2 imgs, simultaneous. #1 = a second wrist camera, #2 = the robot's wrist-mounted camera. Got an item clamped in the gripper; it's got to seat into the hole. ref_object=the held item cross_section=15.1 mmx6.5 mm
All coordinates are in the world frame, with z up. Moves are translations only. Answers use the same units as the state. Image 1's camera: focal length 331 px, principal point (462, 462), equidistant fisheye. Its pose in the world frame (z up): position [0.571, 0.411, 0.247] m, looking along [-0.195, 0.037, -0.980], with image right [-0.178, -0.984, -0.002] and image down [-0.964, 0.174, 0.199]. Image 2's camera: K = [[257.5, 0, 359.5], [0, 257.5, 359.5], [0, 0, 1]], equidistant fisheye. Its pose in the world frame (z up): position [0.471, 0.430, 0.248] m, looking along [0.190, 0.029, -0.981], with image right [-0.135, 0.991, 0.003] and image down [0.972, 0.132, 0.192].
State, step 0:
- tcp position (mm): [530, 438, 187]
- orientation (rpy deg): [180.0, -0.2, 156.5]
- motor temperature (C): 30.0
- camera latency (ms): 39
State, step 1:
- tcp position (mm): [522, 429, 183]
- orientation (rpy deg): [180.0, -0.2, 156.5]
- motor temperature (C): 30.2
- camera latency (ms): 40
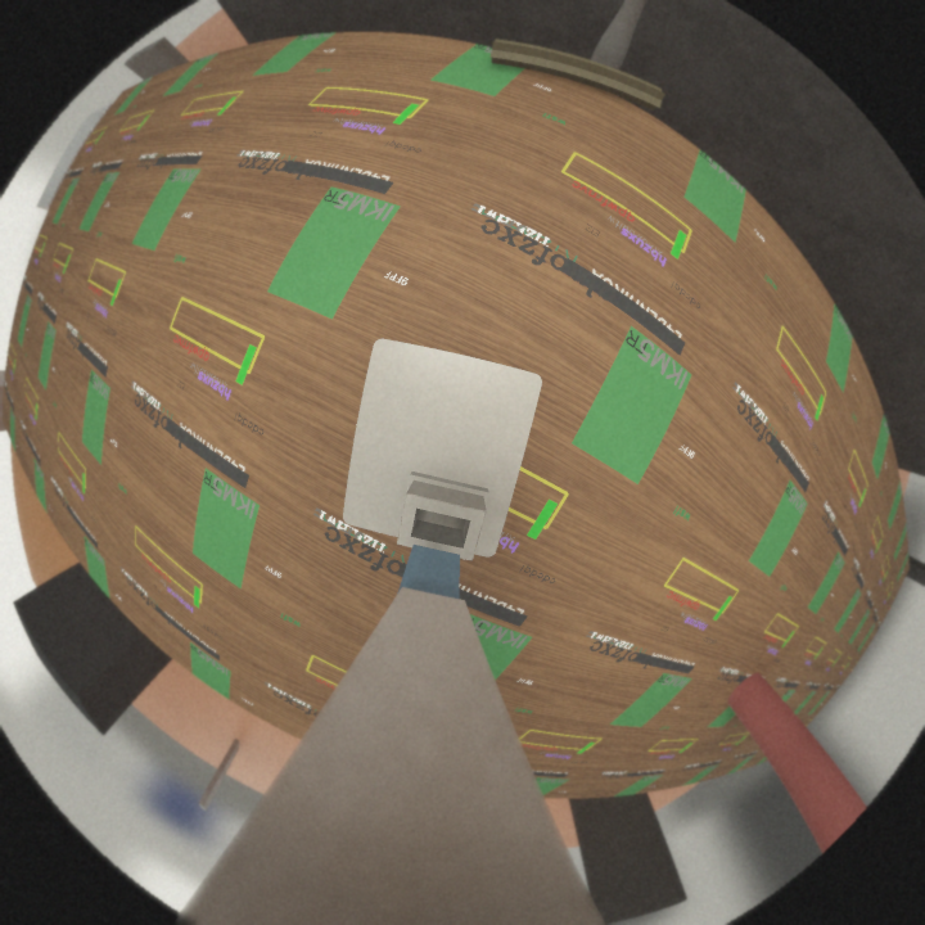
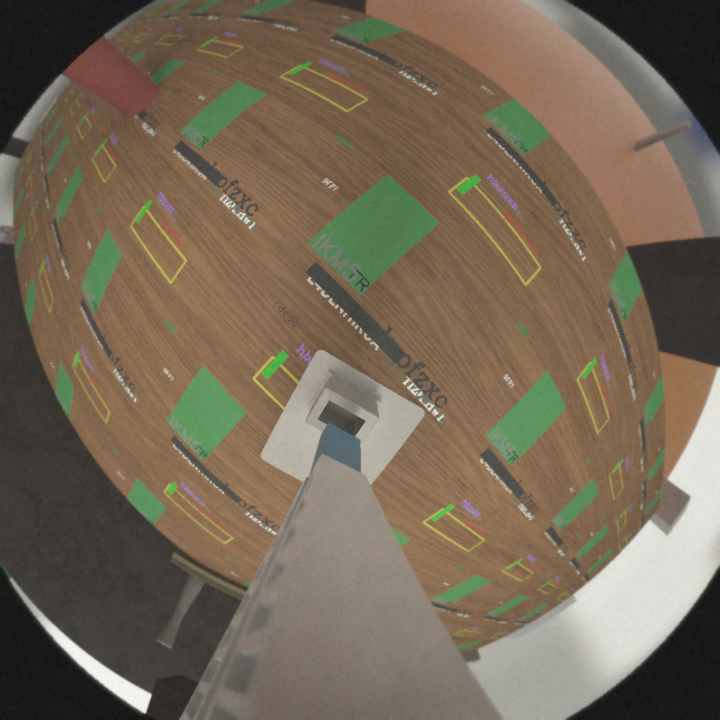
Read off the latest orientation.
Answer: [180.0, -0.2, 156.5]
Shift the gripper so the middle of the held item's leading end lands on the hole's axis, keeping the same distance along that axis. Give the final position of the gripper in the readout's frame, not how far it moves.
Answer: [524, 428, 183]
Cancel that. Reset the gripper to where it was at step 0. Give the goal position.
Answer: [530, 438, 187]
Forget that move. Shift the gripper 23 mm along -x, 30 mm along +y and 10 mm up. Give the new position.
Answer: [499, 459, 193]
